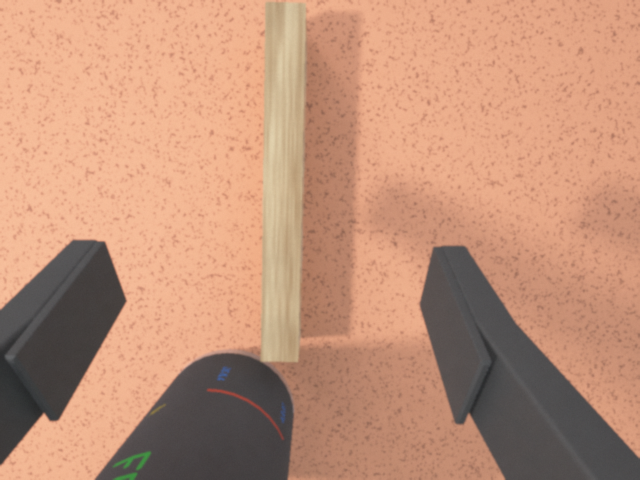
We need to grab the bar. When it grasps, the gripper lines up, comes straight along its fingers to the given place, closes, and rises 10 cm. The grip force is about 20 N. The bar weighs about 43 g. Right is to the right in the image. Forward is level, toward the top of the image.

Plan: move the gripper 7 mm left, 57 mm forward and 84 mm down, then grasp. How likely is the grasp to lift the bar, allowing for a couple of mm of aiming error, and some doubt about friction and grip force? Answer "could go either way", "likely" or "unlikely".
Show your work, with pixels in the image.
Open fingertips: (190, 114) and (360, 118)
Their height above the table: 12 mm
Way in: clear.
The fingers overlap it by 26 mm from their tips.
Width at the pads: 16 mm
Once gripped, the pads press on it head-on.
Weight: about 43 g
Center of mass: (285, 190)
The pads can hold that.
Answer: likely

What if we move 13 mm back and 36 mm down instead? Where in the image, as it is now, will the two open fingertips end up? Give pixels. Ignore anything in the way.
(172, 291) and (394, 294)

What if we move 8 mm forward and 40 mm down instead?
(174, 228) and (393, 231)
